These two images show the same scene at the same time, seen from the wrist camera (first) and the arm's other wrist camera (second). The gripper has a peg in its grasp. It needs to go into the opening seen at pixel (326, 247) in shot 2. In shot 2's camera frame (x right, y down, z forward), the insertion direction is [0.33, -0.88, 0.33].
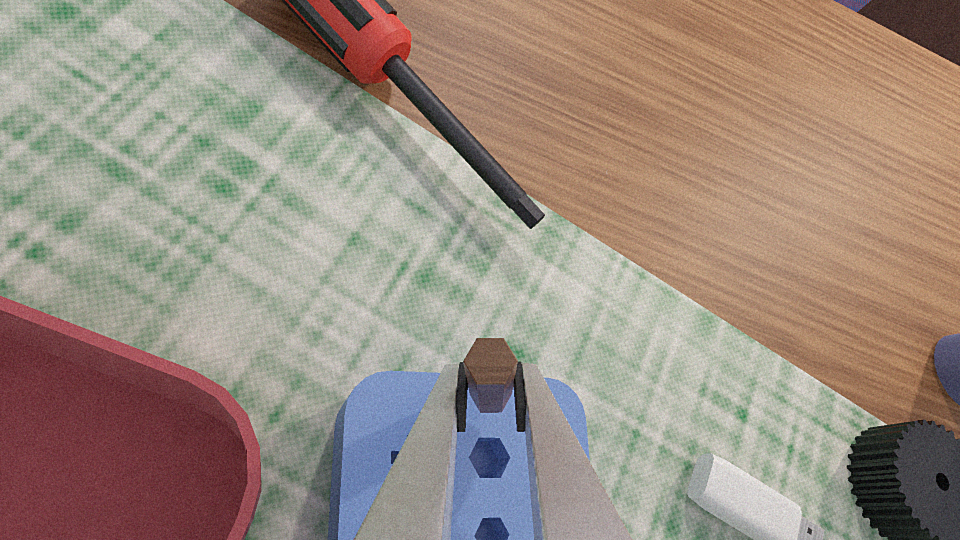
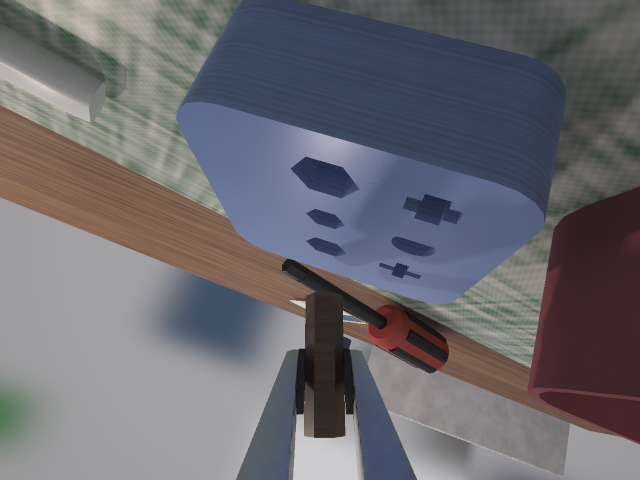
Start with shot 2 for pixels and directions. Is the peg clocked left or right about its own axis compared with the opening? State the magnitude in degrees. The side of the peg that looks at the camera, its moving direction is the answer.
right, 1 deg
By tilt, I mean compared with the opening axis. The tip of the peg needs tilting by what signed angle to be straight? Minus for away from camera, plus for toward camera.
+2°
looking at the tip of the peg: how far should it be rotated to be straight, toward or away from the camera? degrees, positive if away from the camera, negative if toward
-2°
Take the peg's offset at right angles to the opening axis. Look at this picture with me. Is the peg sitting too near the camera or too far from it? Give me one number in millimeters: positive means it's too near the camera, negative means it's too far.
-14.4 mm
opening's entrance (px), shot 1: (489, 457)
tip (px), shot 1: (490, 394)
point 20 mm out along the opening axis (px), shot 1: (517, 450)
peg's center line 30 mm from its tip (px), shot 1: (490, 368)
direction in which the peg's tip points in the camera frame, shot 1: [0.02, 0.37, 0.93]
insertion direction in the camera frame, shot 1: [-0.31, 0.36, 0.88]
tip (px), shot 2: (324, 295)
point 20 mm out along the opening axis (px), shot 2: (300, 317)
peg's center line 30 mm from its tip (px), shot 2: (324, 405)
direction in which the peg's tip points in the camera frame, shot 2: [0.00, -0.93, 0.36]
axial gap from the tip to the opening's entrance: 0.95 cm
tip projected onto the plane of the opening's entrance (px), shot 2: (334, 266)
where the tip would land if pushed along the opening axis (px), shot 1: (479, 400)
